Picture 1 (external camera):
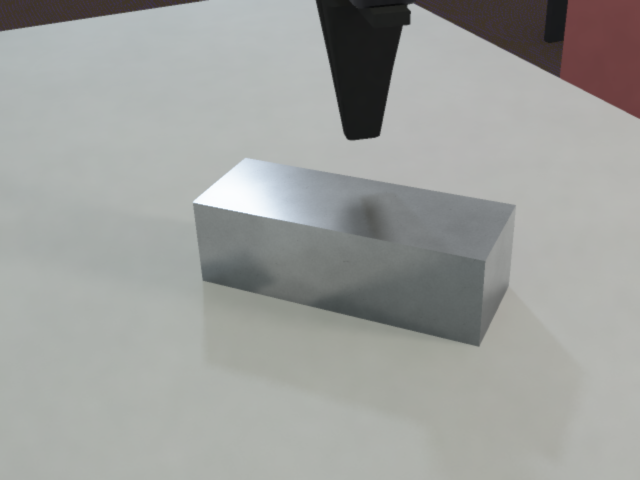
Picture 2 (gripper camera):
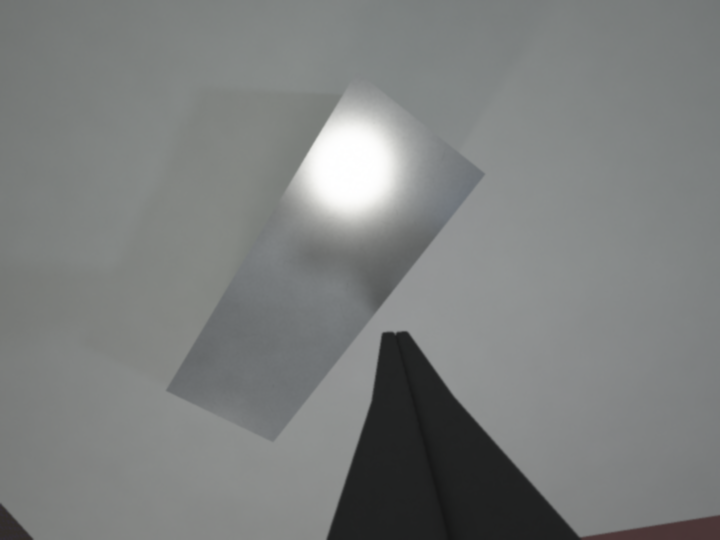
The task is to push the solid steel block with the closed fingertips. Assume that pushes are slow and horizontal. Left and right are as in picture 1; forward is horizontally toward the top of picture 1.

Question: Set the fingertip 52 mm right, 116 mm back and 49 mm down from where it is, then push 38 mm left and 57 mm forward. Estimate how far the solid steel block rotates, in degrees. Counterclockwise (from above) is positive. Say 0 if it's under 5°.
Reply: 15
